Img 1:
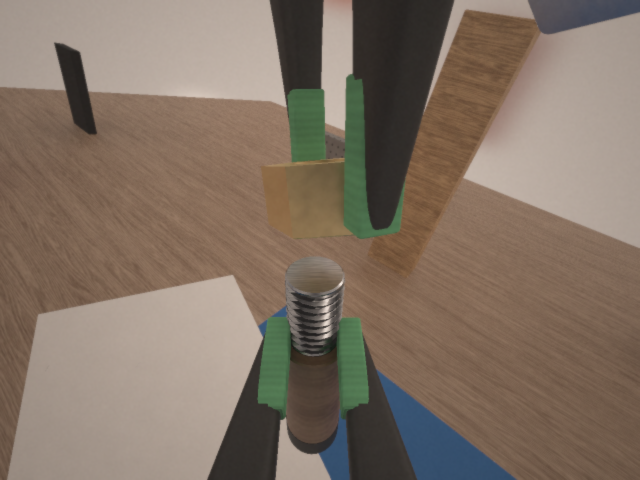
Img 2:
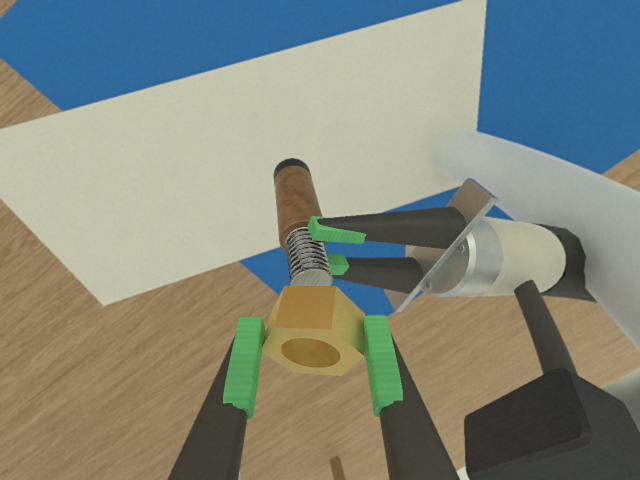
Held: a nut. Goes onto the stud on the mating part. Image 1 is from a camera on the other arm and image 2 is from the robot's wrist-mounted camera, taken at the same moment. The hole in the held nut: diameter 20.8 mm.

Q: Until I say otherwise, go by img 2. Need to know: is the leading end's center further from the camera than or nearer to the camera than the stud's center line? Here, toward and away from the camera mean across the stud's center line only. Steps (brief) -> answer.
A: Img 2: leading end at (316, 311), stud at (312, 284)
Img 1: leading end at (331, 221), stud at (314, 273)
Let g be the gap along the axis, d the offset away from img 2's camera, and s the offset to the right in img 2
s ≈ -0.1 mm
In img 2 it looks 10.8 mm out along the axis: 0.78 g + 0.63 d = 10.8
In img 1 it looks 4.5 mm across the axis (right is positive): -0.9 d + 0.43 s = 4.5
Solving: g = 17.9 mm, d = -5.0 mm
So: Nearer
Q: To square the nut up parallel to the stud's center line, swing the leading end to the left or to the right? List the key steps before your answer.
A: Leading end at (316, 311)
10 mm back along its center line: (313, 335)
If it were straight, that would be at (321, 335)
The difference has a component of 7.8 px to the left
At about 2.76 px/mm, that's 7.8 / 2.76 = 2.8 mm
Its tail end leans asin(2.8 / 10) = 16° that way, so its leading end points to the right
So: Left
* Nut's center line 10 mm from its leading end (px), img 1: (328, 186)
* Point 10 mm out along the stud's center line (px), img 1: (315, 247)
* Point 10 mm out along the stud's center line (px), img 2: (315, 302)
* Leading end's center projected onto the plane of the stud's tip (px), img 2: (310, 277)
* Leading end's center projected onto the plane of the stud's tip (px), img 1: (328, 268)
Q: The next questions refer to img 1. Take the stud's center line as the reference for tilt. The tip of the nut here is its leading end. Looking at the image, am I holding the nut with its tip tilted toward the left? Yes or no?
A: No
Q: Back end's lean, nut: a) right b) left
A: b
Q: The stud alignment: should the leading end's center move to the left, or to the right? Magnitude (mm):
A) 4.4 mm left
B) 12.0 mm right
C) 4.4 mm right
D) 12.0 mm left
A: A
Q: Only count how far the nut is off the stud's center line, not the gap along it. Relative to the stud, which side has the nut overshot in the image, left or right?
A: Right
